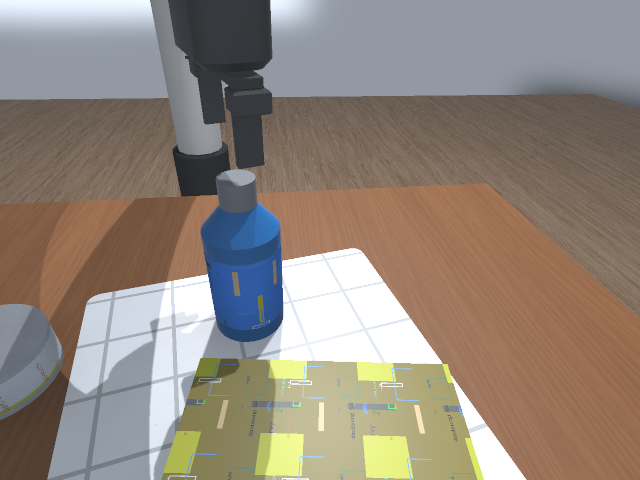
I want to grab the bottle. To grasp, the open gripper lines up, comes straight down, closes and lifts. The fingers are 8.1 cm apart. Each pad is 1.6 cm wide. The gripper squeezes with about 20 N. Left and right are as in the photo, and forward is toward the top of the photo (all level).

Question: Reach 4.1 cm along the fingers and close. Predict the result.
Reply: It's held firmly, and lifts cleanly.
